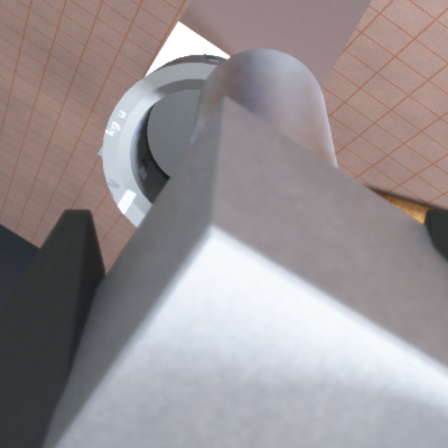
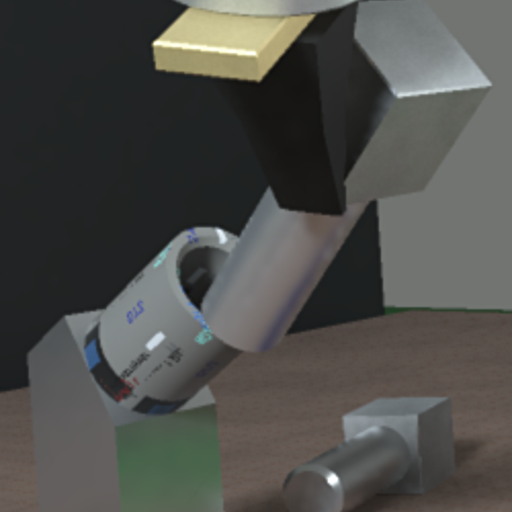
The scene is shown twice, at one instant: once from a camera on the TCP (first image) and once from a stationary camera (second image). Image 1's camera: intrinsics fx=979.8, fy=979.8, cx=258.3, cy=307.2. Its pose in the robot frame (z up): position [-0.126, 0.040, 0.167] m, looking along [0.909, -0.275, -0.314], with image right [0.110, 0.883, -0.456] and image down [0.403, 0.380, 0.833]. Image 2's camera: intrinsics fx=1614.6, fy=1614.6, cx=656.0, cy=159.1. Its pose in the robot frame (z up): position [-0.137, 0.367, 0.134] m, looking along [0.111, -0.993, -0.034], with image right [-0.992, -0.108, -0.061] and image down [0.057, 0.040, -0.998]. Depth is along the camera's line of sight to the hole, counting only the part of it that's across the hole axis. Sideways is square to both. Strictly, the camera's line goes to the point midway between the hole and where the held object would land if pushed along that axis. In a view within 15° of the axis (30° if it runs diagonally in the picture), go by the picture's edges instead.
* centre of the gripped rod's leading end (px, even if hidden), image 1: [261, 109]
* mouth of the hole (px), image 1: [195, 158]
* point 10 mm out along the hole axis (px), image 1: [193, 166]
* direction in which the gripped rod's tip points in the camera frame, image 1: [0.00, -0.47, 0.88]
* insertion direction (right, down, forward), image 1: [-0.03, -0.28, 0.96]
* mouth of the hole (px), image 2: [224, 281]
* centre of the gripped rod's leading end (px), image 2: [240, 322]
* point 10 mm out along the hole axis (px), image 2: [245, 261]
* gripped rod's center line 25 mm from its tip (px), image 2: [280, 256]
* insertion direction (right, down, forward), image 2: [-0.67, 0.55, 0.49]
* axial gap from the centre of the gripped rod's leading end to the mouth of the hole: 4 mm
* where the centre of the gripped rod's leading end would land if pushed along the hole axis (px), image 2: [232, 330]
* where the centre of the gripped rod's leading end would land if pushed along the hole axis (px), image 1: [260, 107]
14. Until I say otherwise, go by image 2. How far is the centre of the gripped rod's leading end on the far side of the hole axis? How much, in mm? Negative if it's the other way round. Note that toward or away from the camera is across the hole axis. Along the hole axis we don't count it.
-10
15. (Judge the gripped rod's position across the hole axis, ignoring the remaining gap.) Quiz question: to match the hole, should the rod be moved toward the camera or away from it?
Away from it
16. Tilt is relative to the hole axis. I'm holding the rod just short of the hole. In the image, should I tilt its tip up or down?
Up
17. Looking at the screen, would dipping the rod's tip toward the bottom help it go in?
No
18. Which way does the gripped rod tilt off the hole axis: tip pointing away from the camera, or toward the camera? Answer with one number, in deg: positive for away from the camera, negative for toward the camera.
0.3
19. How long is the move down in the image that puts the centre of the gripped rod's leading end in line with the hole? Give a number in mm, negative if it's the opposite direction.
-10
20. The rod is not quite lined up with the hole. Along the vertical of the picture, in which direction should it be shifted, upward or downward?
Upward
